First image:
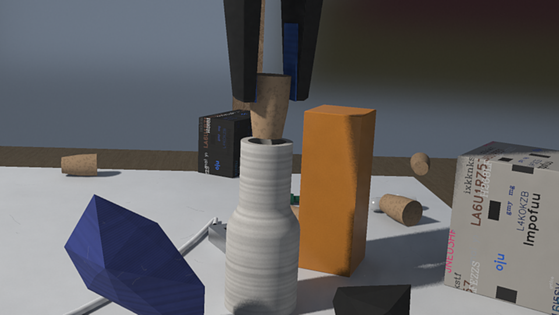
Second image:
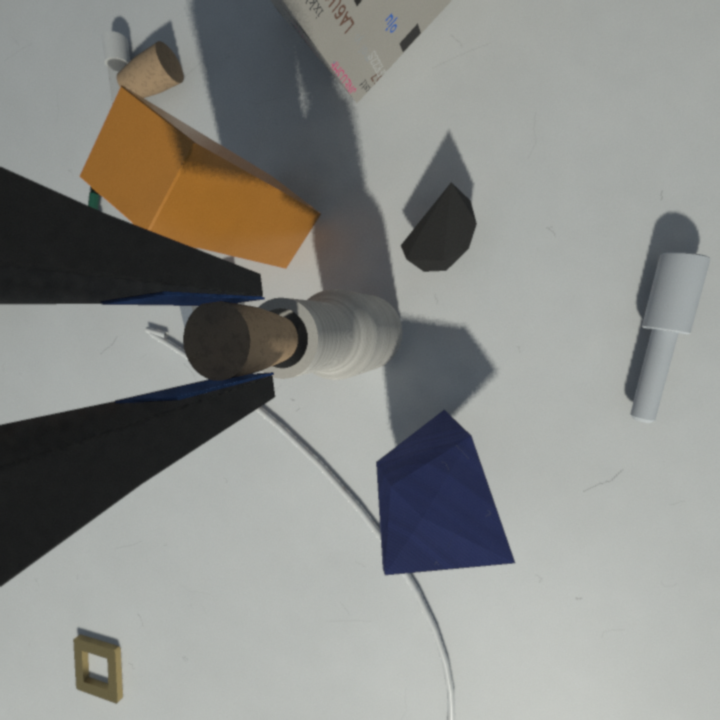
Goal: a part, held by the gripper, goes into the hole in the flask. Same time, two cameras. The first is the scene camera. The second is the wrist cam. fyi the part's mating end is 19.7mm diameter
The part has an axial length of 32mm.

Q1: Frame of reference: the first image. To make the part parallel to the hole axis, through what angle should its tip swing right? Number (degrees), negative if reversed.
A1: +1

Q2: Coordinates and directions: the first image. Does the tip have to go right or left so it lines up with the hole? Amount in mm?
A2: 0.0 mm
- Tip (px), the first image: [267, 136]
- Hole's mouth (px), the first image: [267, 141]
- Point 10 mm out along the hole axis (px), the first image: [267, 121]
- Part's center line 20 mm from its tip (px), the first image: [269, 97]
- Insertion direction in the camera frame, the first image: [-0.04, 0.98, 0.21]
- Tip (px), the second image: [277, 338]
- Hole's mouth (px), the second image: [280, 338]
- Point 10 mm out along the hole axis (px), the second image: [264, 339]
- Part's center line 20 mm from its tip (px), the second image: [241, 339]
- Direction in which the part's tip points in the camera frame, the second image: [0.33, -0.06, 0.94]
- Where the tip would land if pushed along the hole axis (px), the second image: [280, 338]
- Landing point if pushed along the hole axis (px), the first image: [267, 141]
